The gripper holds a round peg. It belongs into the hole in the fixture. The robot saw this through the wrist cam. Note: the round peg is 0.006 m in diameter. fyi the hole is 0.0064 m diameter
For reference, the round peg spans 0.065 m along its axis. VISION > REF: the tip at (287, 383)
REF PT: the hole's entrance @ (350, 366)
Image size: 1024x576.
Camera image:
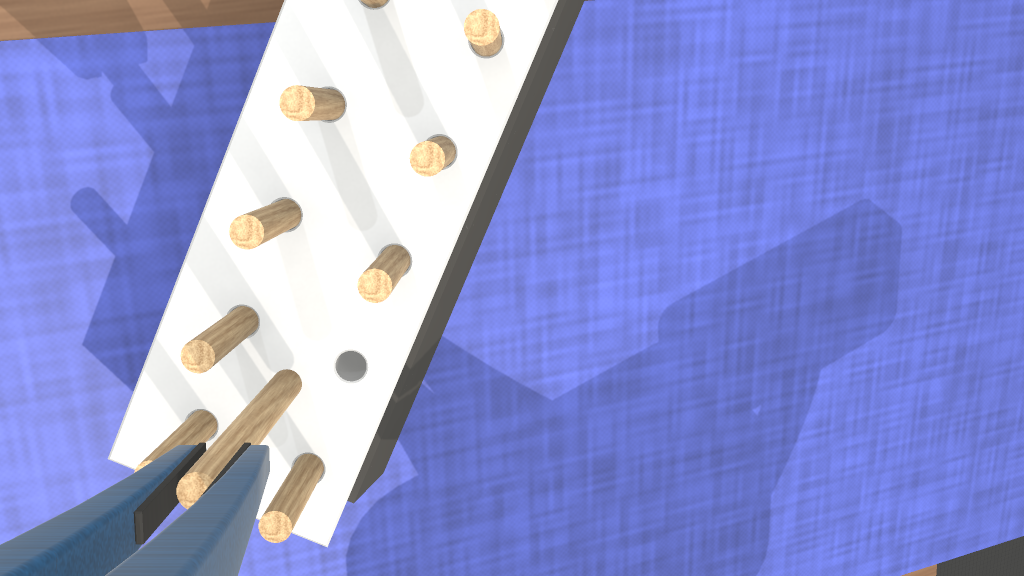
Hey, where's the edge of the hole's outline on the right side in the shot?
(366, 366)
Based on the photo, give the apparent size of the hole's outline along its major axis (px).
31 px
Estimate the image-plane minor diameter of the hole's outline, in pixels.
30 px
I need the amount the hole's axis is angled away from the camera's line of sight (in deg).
15.2°
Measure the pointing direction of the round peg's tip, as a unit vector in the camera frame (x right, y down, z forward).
[0.00, -0.15, 0.99]
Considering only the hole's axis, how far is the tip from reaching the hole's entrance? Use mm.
4.9 mm
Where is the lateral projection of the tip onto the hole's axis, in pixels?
(347, 371)
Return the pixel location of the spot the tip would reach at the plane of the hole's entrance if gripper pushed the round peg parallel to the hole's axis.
(291, 378)
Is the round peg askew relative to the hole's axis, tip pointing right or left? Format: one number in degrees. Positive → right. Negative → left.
0.0
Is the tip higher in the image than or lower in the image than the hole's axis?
Lower
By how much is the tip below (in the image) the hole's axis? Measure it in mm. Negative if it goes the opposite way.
2.4
